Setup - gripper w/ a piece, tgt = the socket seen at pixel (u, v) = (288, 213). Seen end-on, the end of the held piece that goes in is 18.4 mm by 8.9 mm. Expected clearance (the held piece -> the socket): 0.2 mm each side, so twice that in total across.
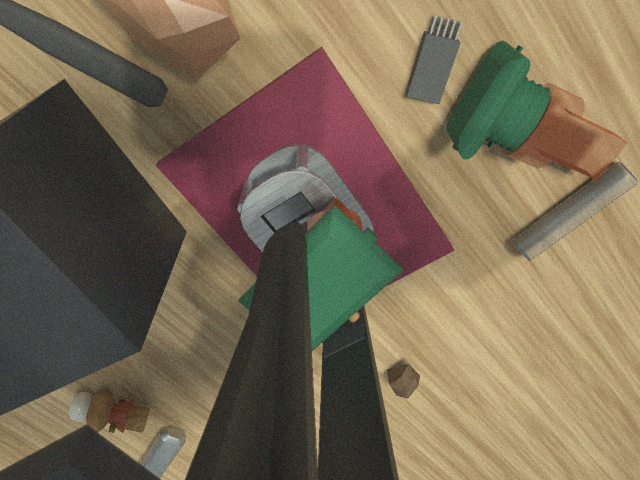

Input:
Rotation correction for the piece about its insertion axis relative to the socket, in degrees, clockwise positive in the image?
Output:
+13

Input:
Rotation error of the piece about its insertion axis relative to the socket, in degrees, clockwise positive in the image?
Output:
-13

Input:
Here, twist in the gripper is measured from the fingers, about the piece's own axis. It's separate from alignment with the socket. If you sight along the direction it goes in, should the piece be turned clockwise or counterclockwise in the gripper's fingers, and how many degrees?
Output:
Clockwise, 12 degrees

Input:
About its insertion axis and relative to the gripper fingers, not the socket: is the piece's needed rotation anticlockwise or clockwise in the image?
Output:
clockwise

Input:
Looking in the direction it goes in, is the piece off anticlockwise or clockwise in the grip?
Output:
anticlockwise

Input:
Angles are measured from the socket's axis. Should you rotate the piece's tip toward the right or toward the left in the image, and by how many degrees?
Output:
Toward the left, 4°

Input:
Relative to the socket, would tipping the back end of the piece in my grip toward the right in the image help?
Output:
Yes

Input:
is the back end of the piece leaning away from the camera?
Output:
no

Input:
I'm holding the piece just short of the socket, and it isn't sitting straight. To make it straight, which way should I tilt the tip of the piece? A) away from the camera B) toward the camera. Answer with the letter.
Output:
B

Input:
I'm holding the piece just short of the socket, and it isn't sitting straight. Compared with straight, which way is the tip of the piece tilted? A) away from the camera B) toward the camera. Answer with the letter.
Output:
A

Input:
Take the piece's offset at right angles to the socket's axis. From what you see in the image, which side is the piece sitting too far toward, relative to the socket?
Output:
The right

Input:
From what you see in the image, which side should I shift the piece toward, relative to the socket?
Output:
The left
